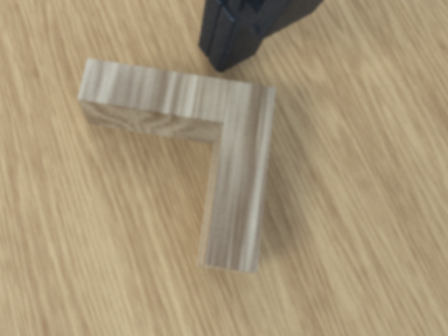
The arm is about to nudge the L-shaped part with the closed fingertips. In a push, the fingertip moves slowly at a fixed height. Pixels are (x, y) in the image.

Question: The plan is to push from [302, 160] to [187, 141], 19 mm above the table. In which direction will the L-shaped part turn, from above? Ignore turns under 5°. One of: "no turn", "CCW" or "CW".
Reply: no turn
